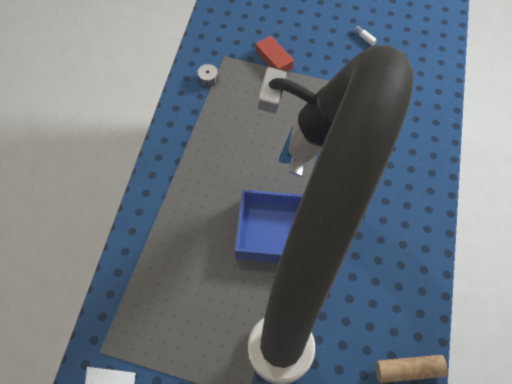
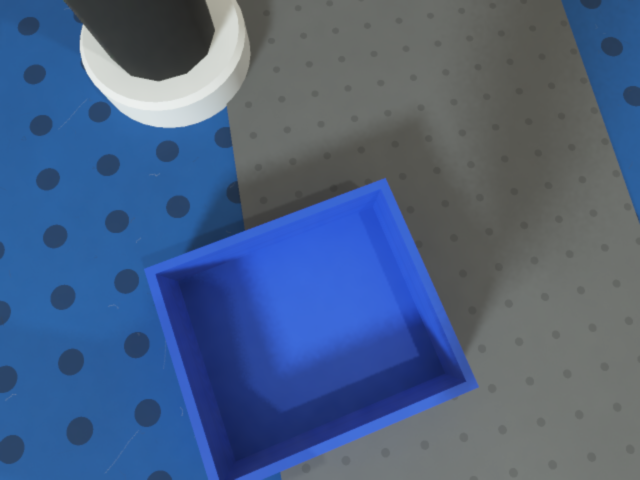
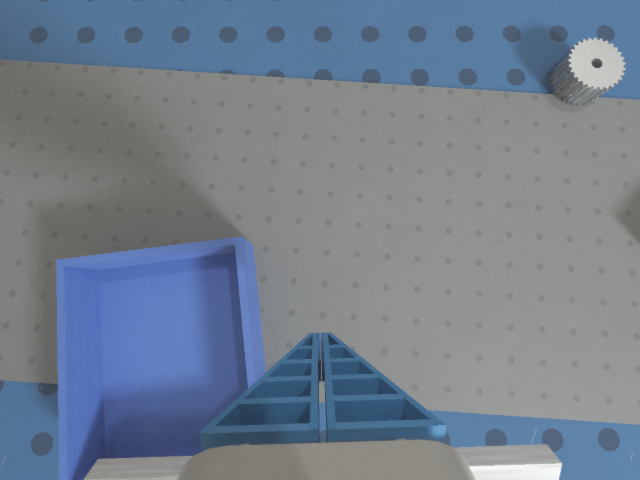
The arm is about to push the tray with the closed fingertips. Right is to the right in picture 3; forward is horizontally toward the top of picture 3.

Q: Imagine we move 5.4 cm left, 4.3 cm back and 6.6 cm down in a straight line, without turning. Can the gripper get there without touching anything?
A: No.
